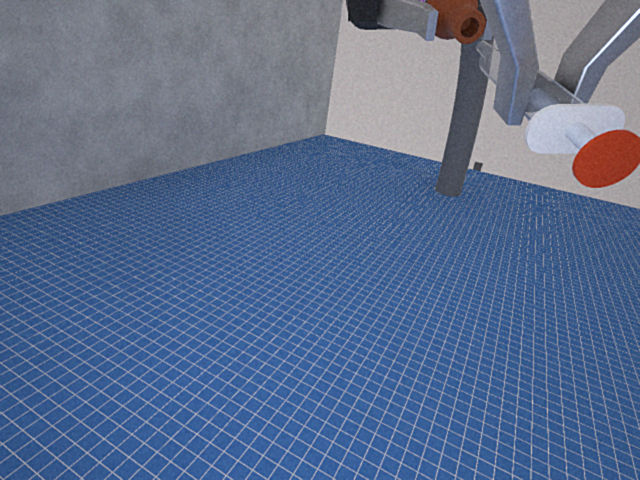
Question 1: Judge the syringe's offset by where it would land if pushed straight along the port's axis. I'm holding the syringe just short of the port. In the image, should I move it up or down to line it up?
up

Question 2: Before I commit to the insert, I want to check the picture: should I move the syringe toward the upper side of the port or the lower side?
Move it toward the upper side in the picture.

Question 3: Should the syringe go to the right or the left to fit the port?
It should go to the right.

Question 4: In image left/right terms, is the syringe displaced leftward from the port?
Yes

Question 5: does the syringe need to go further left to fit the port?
no
